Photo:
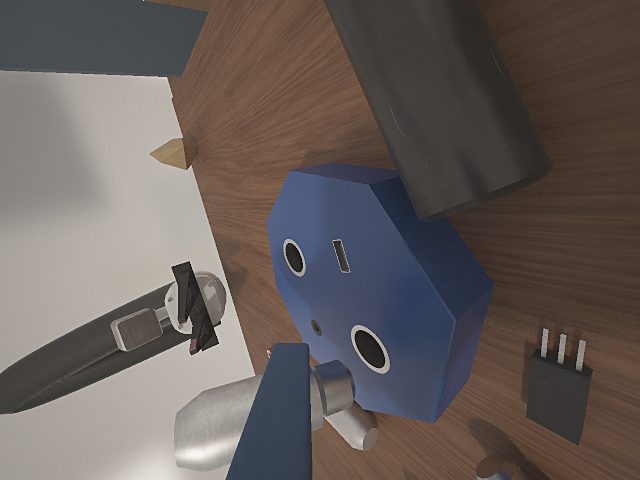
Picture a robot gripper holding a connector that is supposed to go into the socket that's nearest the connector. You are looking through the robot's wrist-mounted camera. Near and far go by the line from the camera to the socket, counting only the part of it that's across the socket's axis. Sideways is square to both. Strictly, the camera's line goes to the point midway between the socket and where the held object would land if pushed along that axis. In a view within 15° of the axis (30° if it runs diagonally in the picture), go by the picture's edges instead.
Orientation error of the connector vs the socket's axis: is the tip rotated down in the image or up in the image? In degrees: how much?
17 deg down
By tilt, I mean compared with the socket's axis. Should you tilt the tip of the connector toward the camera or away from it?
away
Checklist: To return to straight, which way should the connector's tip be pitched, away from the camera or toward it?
The tip should be pitched 2° away from the camera.
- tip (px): x=348, y=380
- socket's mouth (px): x=369, y=348
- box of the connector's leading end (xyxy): [341, 364, 355, 397]
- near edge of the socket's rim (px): x=377, y=341
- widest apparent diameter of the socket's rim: 44 px
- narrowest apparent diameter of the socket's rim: 21 px
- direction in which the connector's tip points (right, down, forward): [0.93, -0.10, 0.36]
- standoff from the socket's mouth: 13.6 mm
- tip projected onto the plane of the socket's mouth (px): x=373, y=360
